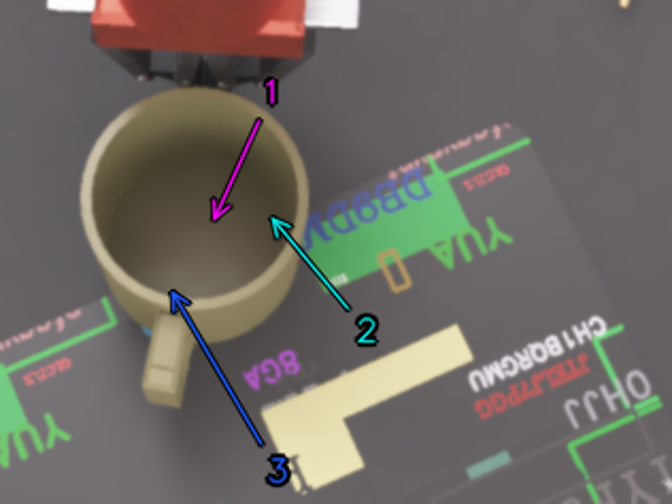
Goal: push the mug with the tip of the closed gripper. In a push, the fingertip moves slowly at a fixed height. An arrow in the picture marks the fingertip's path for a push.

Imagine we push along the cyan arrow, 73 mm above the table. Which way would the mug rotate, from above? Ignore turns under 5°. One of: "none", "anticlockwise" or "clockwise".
anticlockwise
